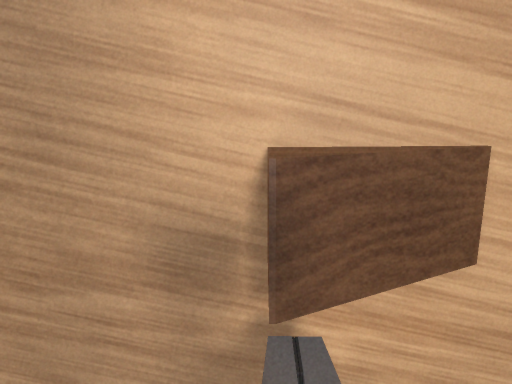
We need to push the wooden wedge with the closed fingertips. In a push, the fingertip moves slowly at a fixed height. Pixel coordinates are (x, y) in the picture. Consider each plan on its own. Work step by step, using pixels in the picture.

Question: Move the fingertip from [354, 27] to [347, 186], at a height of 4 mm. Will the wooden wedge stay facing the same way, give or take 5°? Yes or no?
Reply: Center of mass: [351, 216]
Looking along the push, its line passes 1 mm left of the center of mass.
That leaves almost no lever to turn it.
Answer: Yes

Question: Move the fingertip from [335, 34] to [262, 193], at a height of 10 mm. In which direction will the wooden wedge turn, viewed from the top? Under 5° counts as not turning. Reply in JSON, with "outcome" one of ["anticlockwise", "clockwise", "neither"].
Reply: Center of mass: [351, 216]
Looking along the push, its line passes 34 mm right of the center of mass.
Pushing on the right turns it counterclockwise.
Answer: {"outcome": "anticlockwise"}

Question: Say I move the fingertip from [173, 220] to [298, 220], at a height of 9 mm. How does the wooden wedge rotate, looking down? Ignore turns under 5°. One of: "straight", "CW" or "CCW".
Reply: Center of mass: [351, 216]
Looking along the push, its line passes 4 mm right of the center of mass.
That leaves almost no lever to turn it.
Answer: straight

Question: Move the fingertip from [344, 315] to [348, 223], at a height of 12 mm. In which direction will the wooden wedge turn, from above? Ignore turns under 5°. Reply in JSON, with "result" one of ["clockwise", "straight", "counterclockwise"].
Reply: Center of mass: [351, 216]
The line of the push goes through the center of mass.
That leaves almost no lever to turn it.
Answer: {"result": "straight"}

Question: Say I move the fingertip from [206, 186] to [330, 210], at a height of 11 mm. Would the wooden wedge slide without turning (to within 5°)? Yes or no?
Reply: Center of mass: [351, 216]
The line of the push goes through the center of mass.
That leaves almost no lever to turn it.
Answer: Yes

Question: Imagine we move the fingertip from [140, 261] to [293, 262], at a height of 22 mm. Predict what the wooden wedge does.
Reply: Center of mass: [351, 216]
Looking along the push, its line passes 17 mm right of the center of mass.
Pushing on the right turns it counterclockwise.
Answer: It slides, and turns counterclockwise by about 5° (seen from above).
